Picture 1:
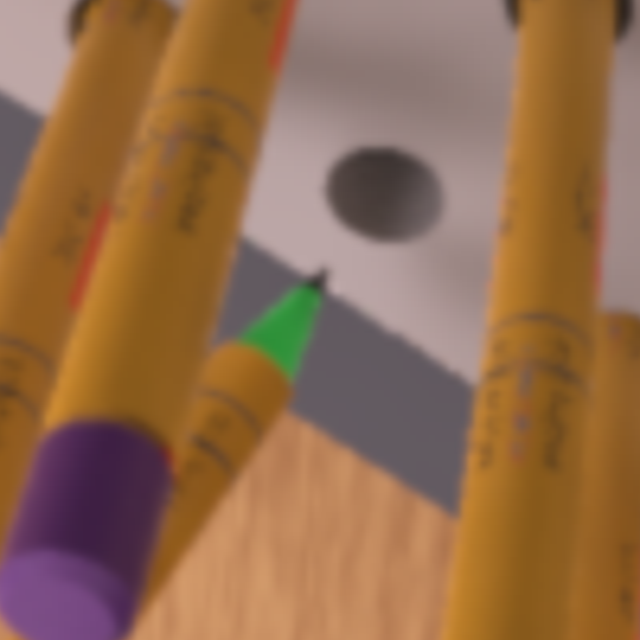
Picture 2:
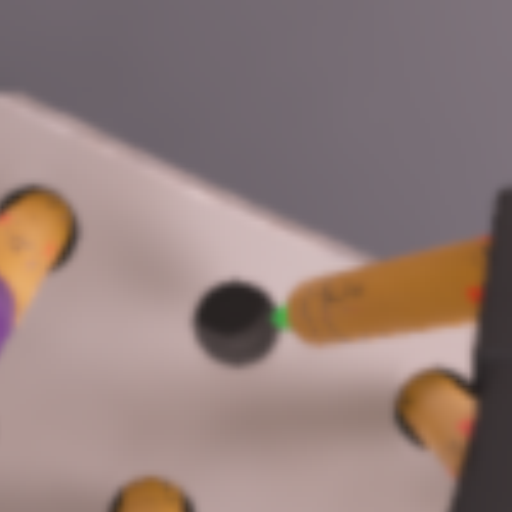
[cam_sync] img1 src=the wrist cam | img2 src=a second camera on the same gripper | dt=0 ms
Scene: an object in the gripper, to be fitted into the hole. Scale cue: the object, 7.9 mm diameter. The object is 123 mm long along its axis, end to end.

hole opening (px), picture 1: x=384, y=195
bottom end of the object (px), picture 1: x=326, y=270
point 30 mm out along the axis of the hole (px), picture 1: x=345, y=405
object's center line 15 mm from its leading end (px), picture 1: x=249, y=381
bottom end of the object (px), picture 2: x=272, y=320
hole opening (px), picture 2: x=236, y=323
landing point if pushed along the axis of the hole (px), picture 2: x=266, y=309
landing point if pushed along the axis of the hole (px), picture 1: x=341, y=200
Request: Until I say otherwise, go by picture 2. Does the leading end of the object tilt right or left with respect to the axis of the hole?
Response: left
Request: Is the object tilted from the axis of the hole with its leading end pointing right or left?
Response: left
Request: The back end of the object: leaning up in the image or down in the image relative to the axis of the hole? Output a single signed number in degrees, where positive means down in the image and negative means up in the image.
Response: -11
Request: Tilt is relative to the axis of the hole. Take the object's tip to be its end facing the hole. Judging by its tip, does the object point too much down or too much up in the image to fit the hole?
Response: down
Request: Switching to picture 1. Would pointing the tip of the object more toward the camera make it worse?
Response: Yes
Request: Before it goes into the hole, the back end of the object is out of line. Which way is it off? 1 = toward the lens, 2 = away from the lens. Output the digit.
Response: 2
